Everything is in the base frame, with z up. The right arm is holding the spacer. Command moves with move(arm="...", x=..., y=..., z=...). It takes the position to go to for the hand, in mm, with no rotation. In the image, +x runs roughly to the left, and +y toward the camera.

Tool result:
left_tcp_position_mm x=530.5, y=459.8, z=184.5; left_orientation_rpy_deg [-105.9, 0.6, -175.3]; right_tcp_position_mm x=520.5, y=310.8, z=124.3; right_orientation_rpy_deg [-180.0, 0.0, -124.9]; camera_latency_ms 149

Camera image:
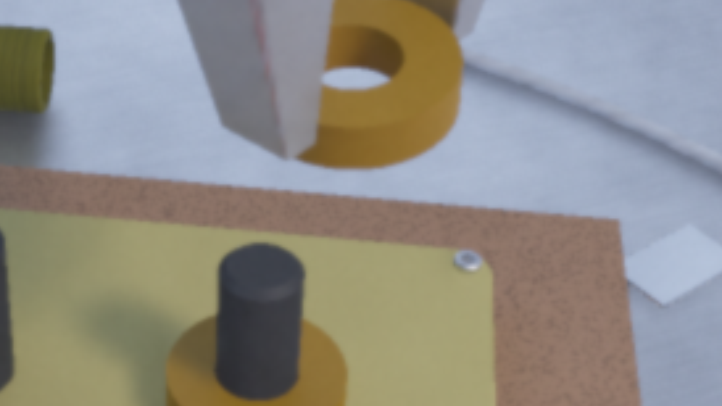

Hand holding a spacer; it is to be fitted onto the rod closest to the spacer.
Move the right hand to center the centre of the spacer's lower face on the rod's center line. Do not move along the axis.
move(arm="right", x=534.5, y=302.4, z=124.3)

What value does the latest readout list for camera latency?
149 ms

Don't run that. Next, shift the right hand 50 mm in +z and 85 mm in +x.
move(arm="right", x=605.5, y=310.8, z=174.3)
